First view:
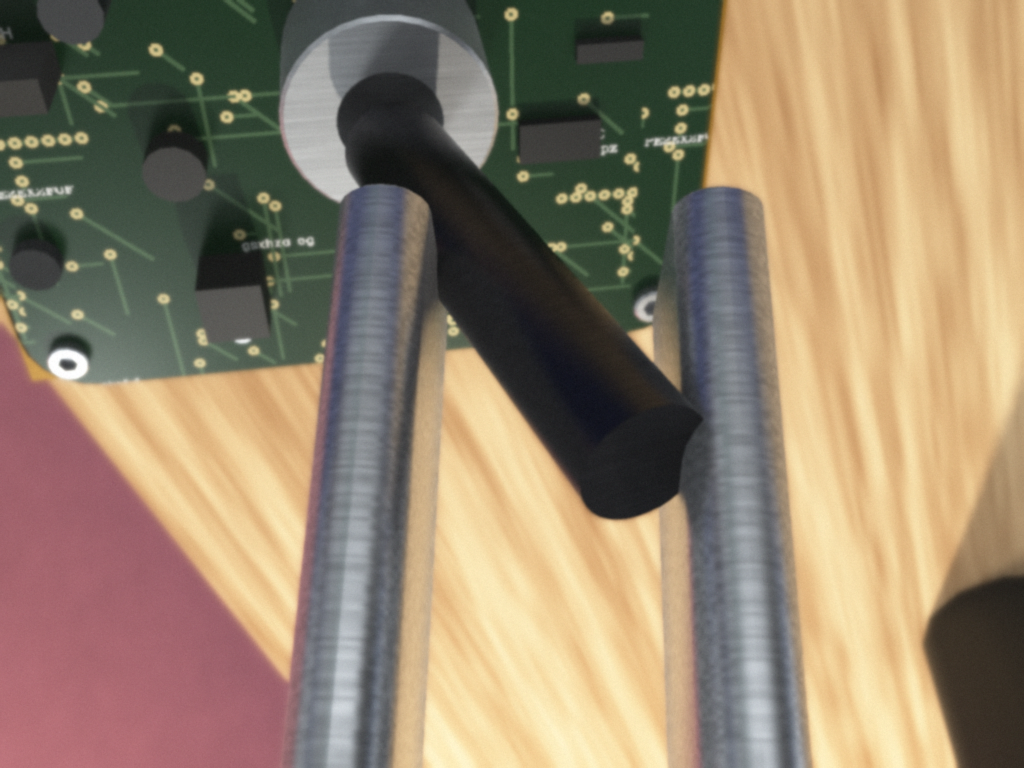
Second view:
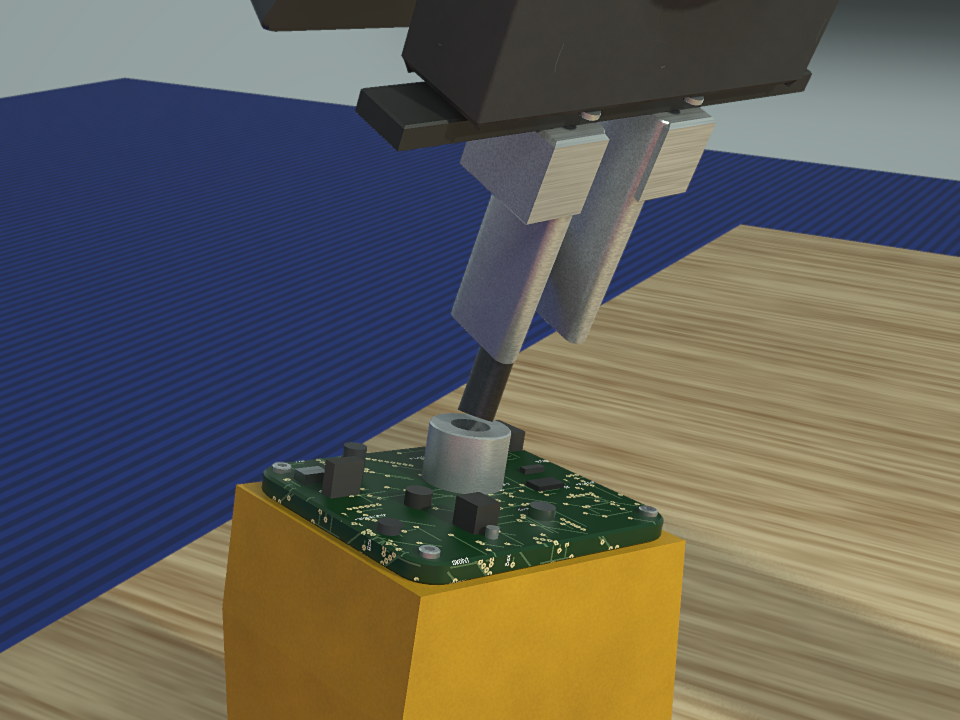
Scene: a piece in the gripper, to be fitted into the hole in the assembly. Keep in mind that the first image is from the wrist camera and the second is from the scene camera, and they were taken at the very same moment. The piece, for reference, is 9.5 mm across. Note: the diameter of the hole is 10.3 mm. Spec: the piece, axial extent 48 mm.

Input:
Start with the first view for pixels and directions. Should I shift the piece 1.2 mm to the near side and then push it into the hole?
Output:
Not yet. Tilt the piece's tail end 17 degrees left, pivoting on its tip. Then make that move, and slide it straight in.
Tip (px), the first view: (393, 148)
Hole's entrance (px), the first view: (390, 122)
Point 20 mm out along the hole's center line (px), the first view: (404, 237)
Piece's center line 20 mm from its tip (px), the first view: (475, 251)
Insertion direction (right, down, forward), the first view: [-0.14, -0.65, 0.75]
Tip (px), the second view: (475, 415)
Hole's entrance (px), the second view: (470, 425)
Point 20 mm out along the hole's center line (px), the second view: (482, 349)
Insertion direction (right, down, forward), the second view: [-0.15, 0.96, 0.23]
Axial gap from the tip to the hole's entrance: 2.9 mm
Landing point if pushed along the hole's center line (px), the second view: (473, 426)
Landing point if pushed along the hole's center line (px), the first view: (391, 133)
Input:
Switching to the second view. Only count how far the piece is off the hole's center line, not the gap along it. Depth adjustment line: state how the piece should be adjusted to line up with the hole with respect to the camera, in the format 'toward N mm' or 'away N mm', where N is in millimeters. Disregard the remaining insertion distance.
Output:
away 0.9 mm
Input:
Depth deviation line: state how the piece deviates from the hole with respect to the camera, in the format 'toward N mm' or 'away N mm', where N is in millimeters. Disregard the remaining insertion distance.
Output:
toward 0.9 mm
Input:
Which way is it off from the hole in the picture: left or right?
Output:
Right
